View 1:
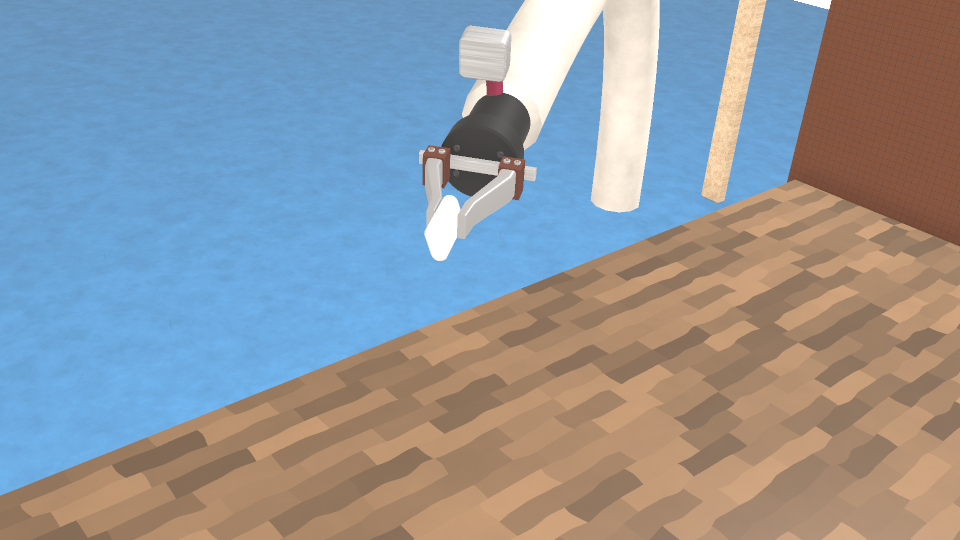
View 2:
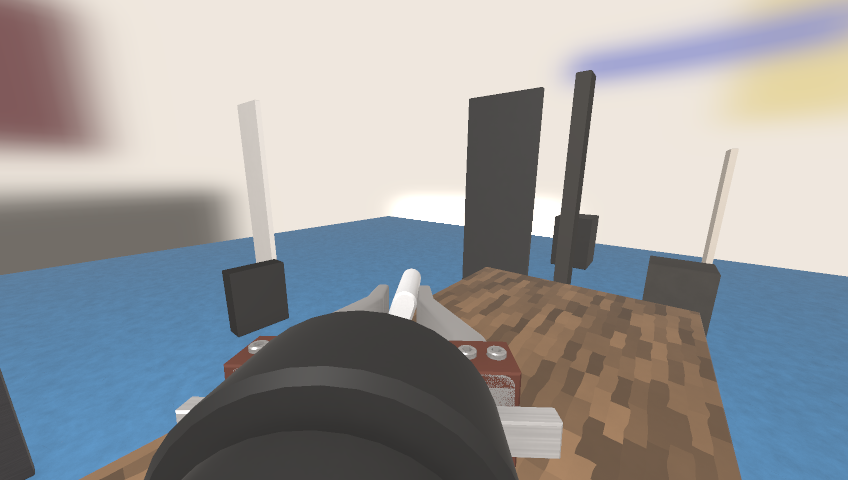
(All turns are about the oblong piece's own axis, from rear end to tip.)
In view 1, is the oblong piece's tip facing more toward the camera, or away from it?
toward
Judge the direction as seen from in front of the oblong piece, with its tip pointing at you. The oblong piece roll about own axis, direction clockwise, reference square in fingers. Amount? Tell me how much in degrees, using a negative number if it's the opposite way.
-18
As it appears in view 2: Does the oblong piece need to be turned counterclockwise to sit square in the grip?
yes
